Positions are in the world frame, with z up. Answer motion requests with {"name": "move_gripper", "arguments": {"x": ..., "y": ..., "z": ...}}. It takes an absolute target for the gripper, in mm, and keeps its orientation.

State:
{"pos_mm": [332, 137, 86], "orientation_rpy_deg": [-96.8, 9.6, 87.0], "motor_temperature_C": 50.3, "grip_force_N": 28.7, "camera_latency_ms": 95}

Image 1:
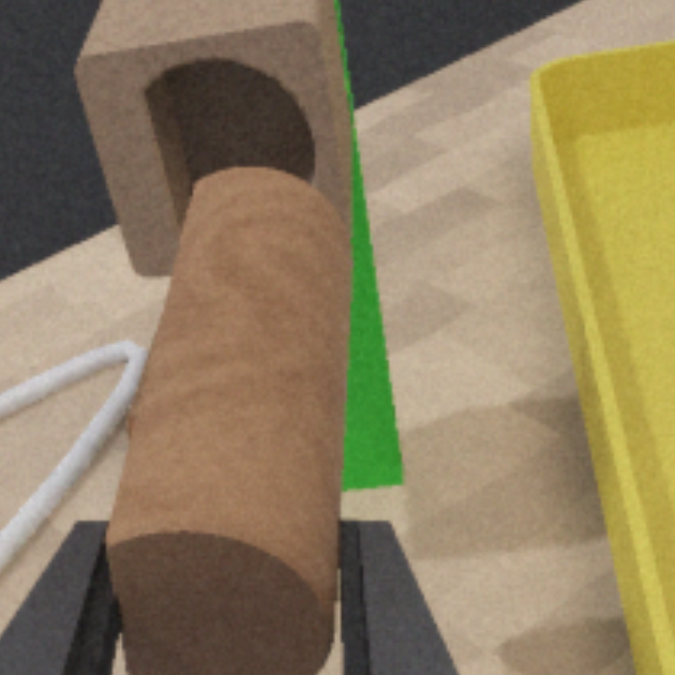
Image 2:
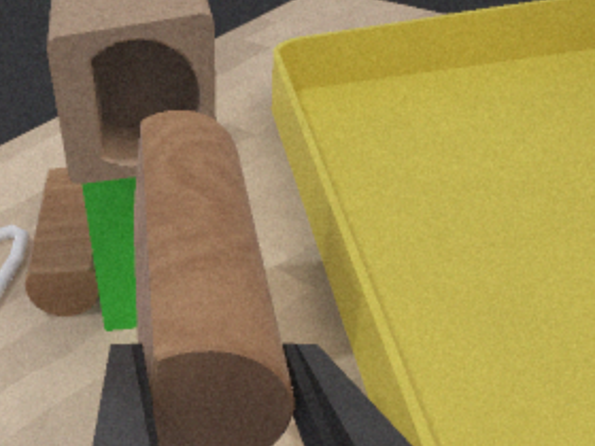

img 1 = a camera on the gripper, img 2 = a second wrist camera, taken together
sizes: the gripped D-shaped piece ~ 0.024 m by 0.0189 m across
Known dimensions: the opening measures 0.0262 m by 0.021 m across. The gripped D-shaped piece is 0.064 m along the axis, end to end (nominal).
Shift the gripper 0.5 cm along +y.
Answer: {"name": "move_gripper", "arguments": {"x": 332, "y": 142, "z": 86}}
